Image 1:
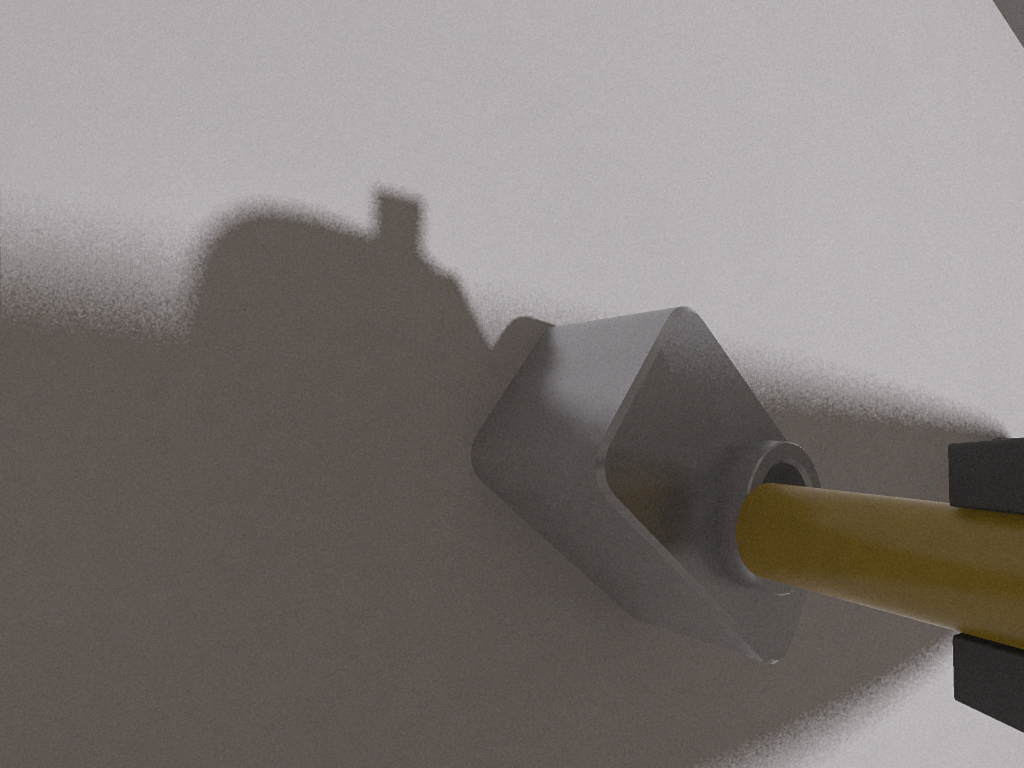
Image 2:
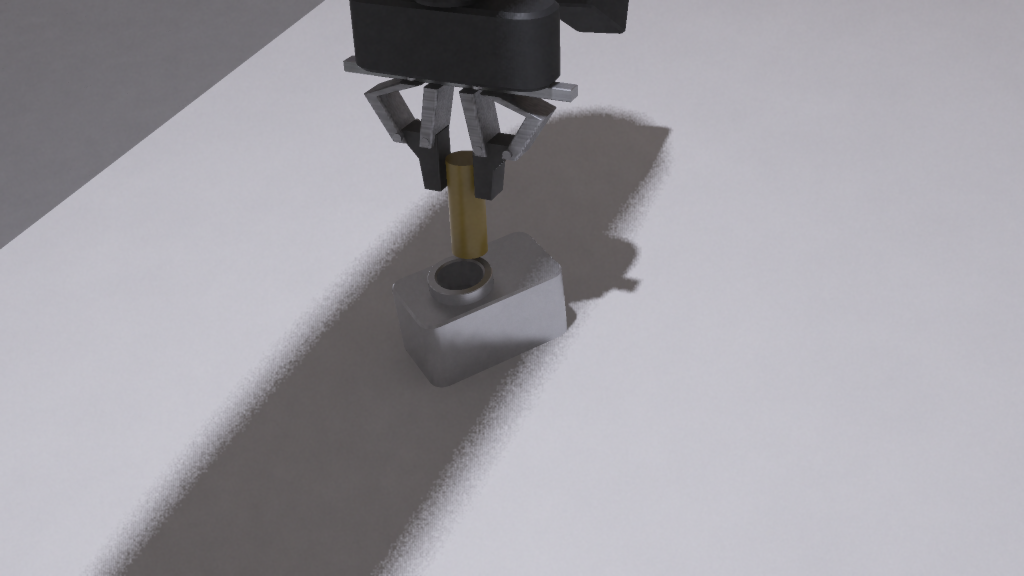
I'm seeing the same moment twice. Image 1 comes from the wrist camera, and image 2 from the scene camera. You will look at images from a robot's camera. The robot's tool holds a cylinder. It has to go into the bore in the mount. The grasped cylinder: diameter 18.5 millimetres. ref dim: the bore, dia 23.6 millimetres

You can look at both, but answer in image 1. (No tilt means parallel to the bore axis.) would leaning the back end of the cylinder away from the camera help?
yes

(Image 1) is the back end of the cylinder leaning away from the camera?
no

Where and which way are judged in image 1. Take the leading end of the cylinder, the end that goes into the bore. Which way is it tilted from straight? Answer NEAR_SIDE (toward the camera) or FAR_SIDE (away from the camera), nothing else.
FAR_SIDE

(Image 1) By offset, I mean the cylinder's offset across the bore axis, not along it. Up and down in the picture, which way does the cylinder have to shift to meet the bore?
Up

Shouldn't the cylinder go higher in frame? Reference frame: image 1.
Yes

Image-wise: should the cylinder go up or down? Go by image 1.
Up

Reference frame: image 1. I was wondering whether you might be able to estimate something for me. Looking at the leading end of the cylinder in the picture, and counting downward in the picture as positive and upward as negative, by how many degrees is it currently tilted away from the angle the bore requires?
-1.6°

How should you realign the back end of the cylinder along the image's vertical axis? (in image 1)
Tilt it up

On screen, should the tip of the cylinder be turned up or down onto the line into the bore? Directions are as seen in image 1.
down

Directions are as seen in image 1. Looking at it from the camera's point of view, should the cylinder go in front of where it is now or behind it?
behind
